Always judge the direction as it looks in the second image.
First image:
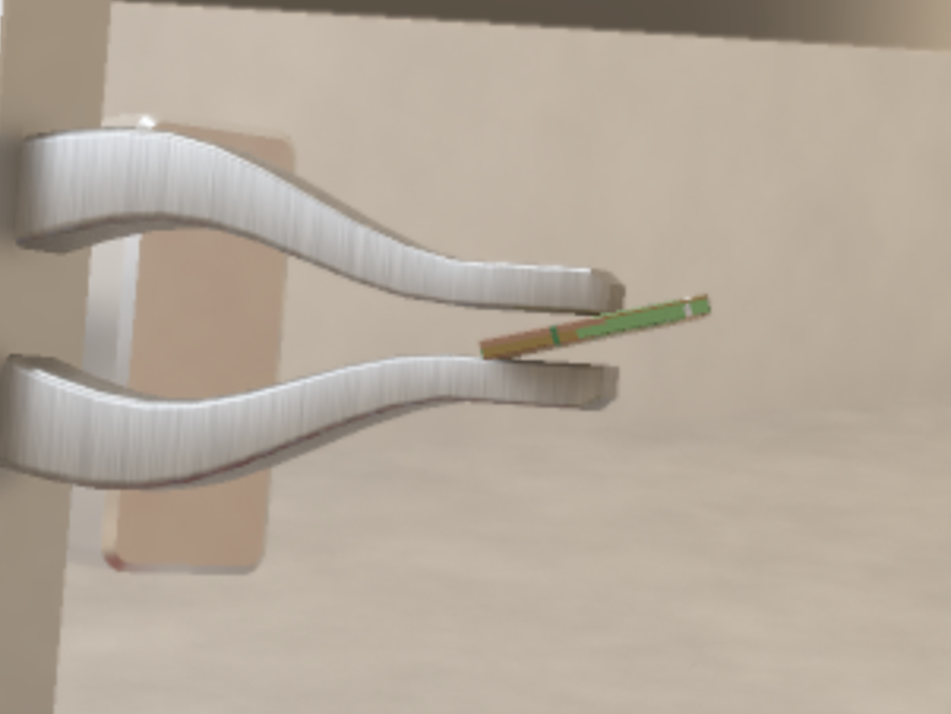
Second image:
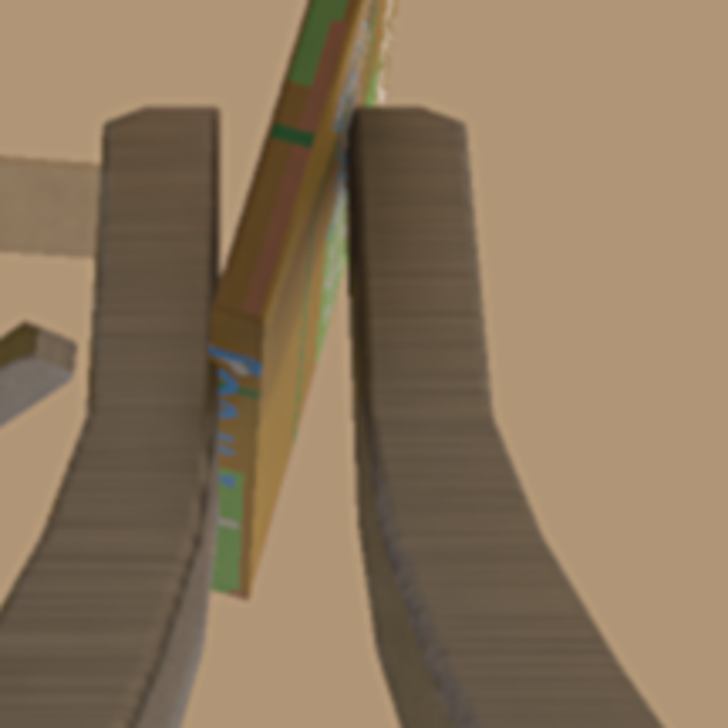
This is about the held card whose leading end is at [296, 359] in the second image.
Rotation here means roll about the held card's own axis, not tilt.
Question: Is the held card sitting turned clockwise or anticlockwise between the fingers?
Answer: Clockwise
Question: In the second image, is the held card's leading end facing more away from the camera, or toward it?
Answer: Away
